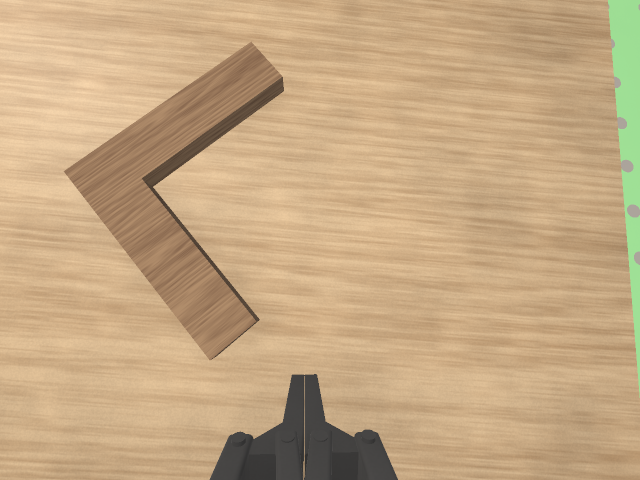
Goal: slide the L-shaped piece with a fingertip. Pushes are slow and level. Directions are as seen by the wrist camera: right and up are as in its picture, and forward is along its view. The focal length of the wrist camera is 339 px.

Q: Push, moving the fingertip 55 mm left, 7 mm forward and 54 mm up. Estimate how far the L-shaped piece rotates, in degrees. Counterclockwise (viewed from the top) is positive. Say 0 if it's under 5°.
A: -12
